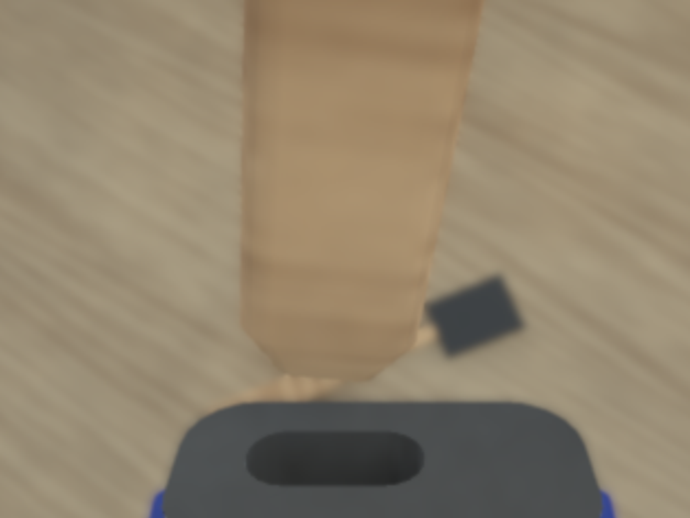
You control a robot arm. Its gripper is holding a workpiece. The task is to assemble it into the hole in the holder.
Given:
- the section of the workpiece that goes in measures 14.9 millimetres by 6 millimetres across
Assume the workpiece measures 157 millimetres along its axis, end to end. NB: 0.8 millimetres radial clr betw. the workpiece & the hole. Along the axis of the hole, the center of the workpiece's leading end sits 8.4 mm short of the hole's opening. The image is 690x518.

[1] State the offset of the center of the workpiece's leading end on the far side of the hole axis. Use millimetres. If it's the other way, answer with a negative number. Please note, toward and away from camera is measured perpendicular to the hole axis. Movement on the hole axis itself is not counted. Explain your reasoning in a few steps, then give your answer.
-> Leading end at (325, 367), hole at (335, 457)
Gap along the axis ≈ 8.4 mm
Pushed straight in, it lands at (329, 441)
Its miss has a component of 15.9 px away from the camera
Scale that way ≈ 6.97 px/mm
Offset = 15.9 / 6.97 = 2.3 mm
Answer: 2.3

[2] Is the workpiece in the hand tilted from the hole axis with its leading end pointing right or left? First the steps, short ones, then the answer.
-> Leading end at (325, 367)
20 mm back along its center line: (350, 130)
If it were straight, that would be at (310, 127)
The difference has a component of 39.7 px right
At about 14.48 px/mm, that's 39.7 / 14.48 = 2.7 mm
Its tail end leans asin(2.7 / 20) = 8° that way, so its leading end points left
Answer: left

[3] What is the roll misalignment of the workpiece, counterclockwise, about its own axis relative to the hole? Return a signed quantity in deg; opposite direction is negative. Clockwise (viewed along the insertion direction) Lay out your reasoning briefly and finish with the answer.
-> Across its leading end, its midline runs from (274, 362) to (375, 372)
Matched to the hole, that would run from (274, 362) to (375, 373)
So it's rolled about 2° counterclockwise
Answer: 2
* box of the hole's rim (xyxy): [245, 431, 424, 485]
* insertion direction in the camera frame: [0.00, 0.76, 0.65]
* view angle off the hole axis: 49 degrees
